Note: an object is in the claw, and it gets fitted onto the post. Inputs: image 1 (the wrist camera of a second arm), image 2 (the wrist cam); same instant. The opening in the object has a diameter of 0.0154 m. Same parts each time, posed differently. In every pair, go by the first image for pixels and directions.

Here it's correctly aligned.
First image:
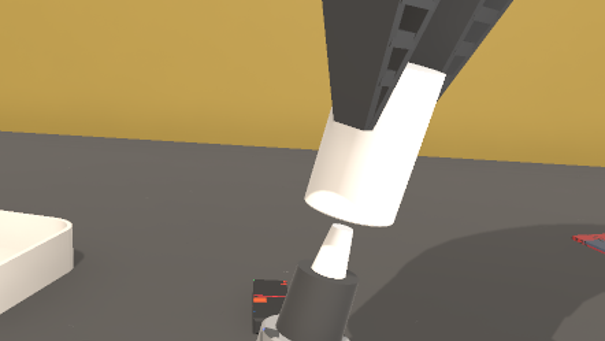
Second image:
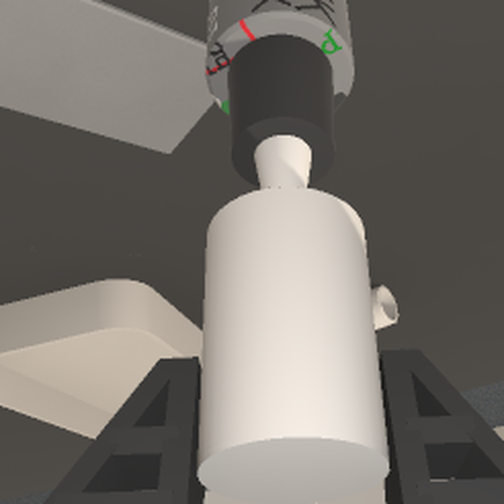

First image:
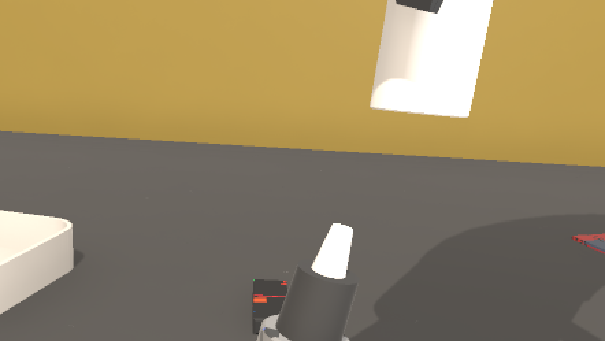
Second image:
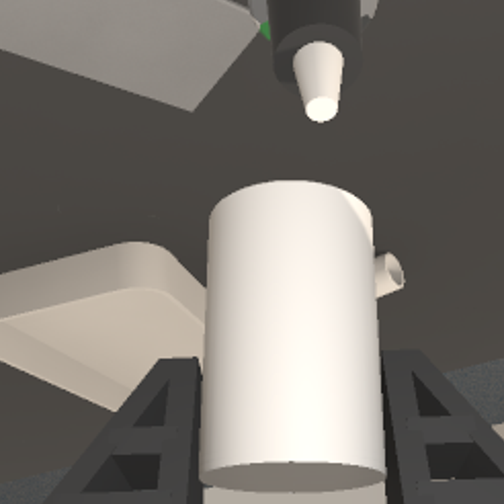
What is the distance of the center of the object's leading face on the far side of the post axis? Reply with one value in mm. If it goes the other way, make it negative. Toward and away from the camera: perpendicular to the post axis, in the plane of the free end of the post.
3

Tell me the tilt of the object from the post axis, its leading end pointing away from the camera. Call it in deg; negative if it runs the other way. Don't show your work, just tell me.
-5

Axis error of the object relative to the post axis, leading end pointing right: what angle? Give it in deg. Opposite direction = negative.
9

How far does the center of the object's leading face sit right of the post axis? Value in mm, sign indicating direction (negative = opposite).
7
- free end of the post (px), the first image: [342, 227]
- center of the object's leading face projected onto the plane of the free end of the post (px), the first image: [376, 233]
